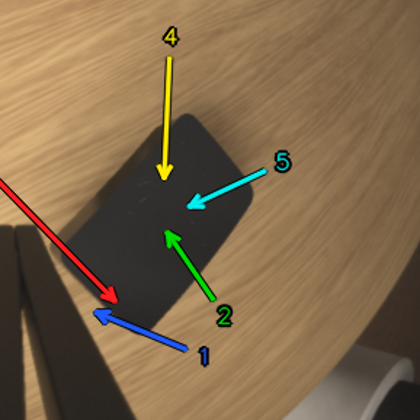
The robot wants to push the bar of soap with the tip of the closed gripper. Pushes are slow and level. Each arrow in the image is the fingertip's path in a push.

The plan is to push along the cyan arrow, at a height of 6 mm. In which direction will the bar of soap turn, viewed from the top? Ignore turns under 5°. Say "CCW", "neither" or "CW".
neither
